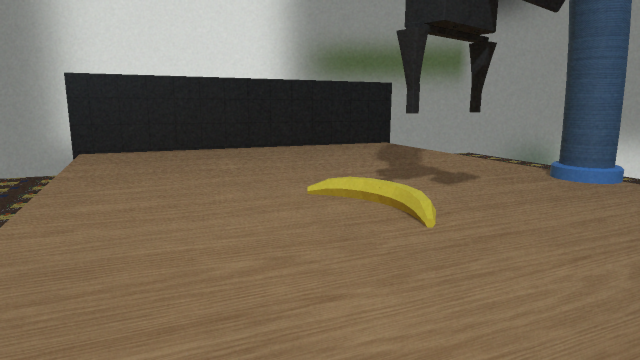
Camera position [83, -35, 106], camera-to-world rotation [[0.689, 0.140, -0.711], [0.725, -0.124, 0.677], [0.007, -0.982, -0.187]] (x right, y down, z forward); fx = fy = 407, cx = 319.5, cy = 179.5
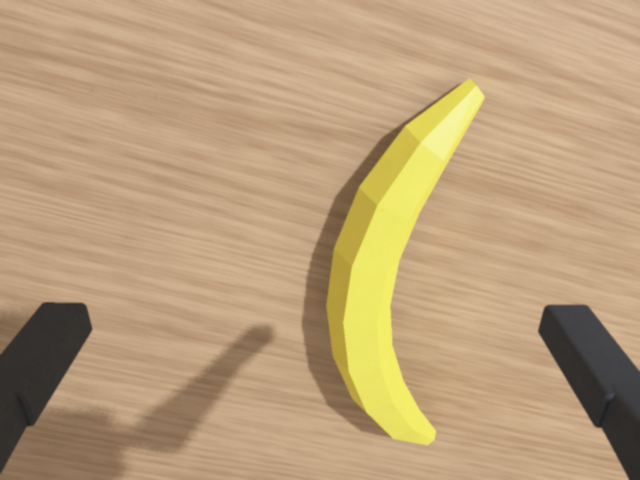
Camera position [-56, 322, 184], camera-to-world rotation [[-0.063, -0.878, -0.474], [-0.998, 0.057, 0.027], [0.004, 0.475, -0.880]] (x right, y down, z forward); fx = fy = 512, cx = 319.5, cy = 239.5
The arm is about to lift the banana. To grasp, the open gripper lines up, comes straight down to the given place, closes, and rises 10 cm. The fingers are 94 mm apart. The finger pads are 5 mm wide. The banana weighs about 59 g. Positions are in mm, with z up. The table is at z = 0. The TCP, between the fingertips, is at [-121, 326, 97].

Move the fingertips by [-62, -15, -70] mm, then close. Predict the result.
The fingers miss it, and close on air.
